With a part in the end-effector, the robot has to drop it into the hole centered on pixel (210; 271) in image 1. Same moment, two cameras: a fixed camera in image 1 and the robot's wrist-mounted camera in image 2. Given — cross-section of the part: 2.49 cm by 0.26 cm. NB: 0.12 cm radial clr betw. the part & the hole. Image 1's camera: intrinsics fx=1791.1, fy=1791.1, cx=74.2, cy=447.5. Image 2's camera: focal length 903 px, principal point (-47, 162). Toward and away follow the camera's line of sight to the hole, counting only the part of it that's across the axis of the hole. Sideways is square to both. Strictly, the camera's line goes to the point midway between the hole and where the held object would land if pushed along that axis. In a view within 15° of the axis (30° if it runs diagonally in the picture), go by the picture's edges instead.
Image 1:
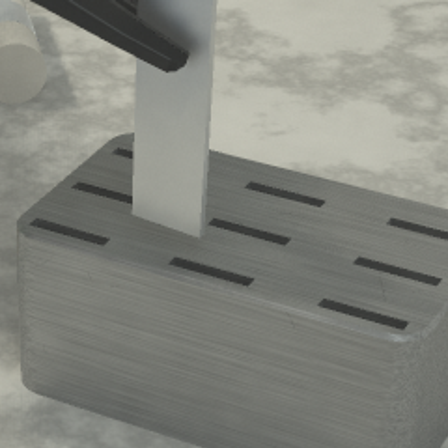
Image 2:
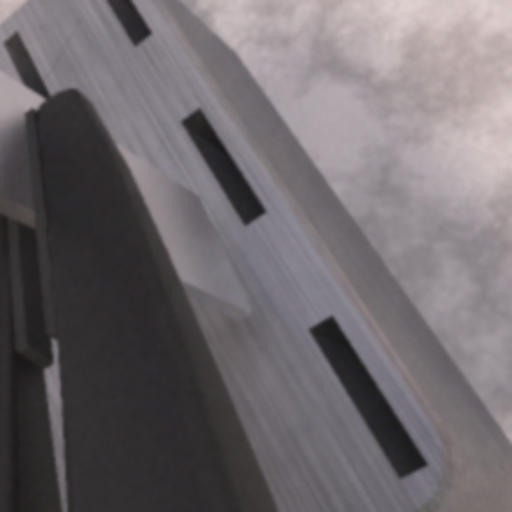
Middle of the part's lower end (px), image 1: (167, 225)
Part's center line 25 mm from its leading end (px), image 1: (170, 153)
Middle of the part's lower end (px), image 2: (219, 256)
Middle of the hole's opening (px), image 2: (221, 164)
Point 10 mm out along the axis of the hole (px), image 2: (199, 148)
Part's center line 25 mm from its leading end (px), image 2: (153, 220)
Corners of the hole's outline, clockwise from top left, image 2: (180, 121), (199, 107), (267, 212), (244, 226)
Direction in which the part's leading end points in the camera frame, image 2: [0.64, 0.31, 0.70]
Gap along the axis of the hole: 0.7 cm
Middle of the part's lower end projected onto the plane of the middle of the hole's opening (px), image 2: (235, 264)
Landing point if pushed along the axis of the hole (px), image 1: (167, 244)
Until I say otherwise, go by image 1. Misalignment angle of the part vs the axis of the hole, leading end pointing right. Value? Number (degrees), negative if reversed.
-1
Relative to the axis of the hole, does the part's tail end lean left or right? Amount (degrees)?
1 degree right
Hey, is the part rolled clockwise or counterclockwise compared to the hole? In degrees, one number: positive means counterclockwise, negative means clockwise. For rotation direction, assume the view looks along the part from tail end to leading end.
-5
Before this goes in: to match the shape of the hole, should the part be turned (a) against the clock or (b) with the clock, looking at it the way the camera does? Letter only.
a
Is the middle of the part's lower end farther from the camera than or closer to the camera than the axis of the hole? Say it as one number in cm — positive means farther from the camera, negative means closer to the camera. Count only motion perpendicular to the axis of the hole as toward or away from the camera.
+1.5
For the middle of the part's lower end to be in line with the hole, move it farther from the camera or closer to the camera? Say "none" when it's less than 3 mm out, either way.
Closer
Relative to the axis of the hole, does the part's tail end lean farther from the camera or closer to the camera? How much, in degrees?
0 degrees
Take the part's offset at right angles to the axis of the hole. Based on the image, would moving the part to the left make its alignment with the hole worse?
Yes
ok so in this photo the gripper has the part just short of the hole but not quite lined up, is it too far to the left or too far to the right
too far to the left
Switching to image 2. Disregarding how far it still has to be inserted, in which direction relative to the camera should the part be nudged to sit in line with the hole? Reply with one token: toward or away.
away
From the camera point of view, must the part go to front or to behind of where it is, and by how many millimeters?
To behind, 14 mm
